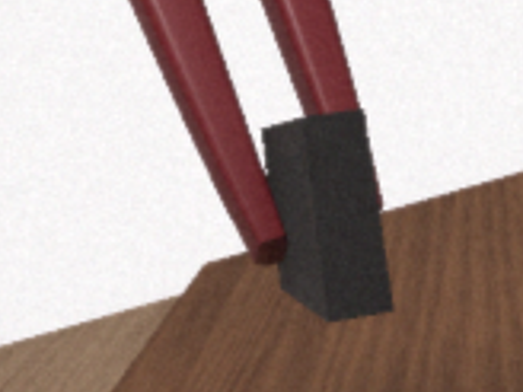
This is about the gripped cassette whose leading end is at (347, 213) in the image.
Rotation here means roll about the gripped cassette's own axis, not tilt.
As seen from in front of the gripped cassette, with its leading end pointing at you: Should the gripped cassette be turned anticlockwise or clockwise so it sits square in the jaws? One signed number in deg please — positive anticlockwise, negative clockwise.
8
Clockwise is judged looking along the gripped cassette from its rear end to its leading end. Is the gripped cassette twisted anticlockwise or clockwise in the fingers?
Anticlockwise
